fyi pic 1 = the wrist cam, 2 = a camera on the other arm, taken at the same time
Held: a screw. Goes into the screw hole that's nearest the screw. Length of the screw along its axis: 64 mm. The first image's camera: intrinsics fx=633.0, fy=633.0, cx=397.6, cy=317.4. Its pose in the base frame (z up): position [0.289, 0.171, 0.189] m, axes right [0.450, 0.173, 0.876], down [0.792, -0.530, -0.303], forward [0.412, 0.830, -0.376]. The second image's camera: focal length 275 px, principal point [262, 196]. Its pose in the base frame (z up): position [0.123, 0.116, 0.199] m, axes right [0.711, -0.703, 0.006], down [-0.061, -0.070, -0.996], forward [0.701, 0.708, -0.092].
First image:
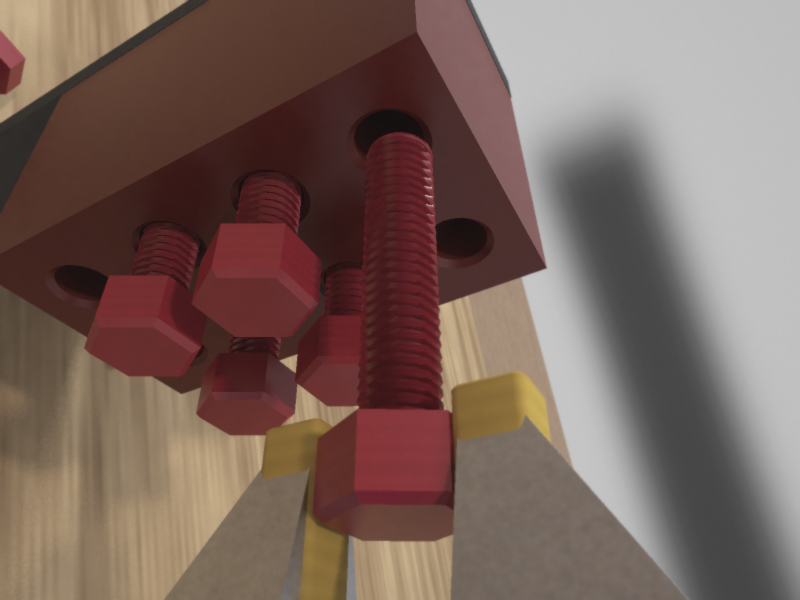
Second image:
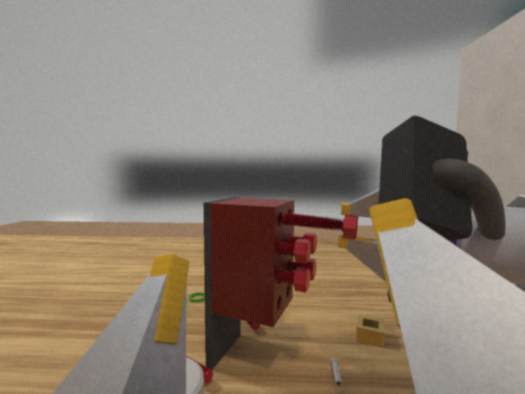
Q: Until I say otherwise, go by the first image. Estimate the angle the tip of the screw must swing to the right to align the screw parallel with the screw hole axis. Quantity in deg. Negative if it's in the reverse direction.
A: -1

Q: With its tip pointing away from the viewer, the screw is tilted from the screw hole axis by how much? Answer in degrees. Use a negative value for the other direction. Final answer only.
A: -4

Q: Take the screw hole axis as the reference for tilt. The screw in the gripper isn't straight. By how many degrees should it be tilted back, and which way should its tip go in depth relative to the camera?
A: 4°, tip away from the camera

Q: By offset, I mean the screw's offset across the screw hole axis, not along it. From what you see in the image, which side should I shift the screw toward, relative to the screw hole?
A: The left

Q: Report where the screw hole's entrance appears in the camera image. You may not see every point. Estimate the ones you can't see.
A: [389, 145]

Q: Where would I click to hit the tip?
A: [399, 156]

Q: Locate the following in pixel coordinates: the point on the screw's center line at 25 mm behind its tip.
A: [399, 269]

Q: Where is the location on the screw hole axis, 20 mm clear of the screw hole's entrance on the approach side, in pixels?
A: [390, 224]

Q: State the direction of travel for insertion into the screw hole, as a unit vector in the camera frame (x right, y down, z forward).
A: [-0.02, -0.80, 0.60]

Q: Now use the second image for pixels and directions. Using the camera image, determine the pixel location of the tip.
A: [284, 218]

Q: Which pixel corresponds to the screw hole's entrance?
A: [280, 220]

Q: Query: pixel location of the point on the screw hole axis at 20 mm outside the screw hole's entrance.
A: [301, 221]

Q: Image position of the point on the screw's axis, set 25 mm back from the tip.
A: [311, 221]

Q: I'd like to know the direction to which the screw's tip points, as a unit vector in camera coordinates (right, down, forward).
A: [-0.94, -0.09, 0.32]

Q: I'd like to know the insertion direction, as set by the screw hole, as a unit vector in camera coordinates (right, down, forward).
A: [-0.93, -0.04, 0.38]

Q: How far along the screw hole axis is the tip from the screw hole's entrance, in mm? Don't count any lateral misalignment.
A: 3.2 mm

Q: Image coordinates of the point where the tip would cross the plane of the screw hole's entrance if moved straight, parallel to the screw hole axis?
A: [280, 218]

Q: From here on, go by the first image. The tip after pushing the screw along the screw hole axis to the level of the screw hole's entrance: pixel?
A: [399, 145]

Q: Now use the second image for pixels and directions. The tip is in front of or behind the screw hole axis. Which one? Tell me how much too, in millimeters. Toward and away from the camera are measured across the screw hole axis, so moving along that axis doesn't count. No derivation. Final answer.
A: 0.6 mm behind

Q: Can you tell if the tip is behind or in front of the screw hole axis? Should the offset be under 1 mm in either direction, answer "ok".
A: ok
